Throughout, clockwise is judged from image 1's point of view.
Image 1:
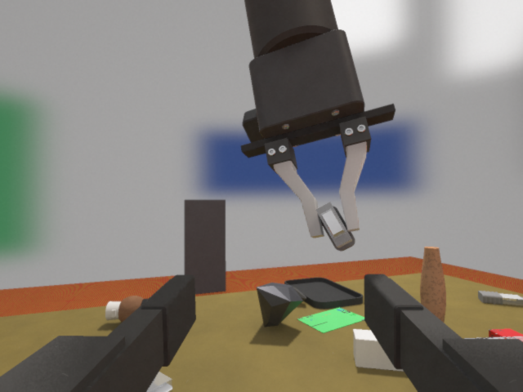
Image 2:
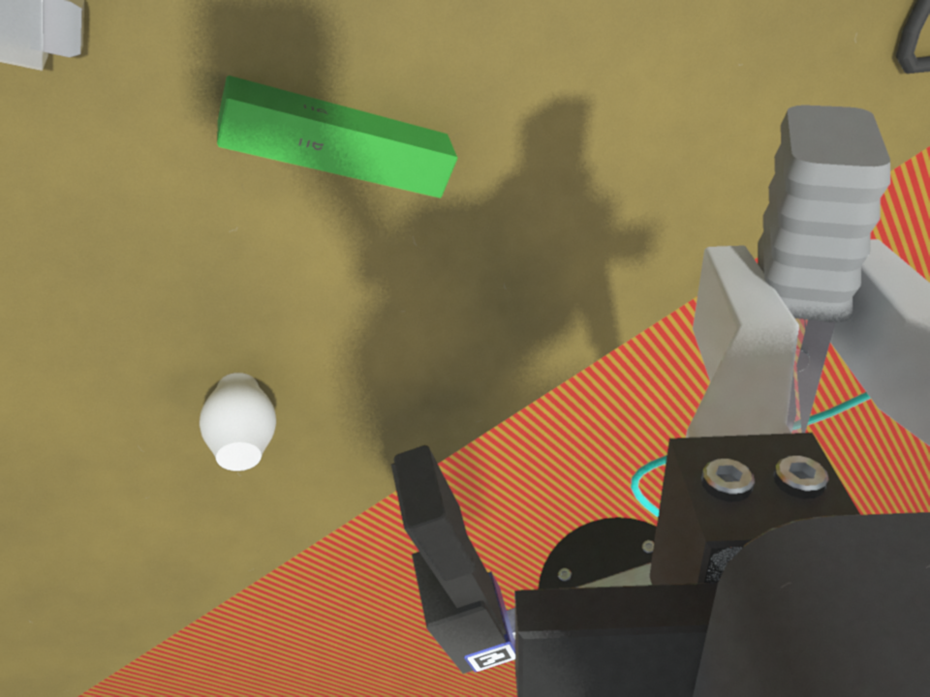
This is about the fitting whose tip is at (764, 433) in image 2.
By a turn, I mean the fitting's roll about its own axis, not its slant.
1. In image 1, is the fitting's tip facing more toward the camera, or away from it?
toward
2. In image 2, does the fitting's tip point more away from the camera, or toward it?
away
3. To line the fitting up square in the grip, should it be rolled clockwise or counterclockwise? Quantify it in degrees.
clockwise, 18 deg
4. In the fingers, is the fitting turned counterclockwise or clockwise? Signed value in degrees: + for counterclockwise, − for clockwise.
18
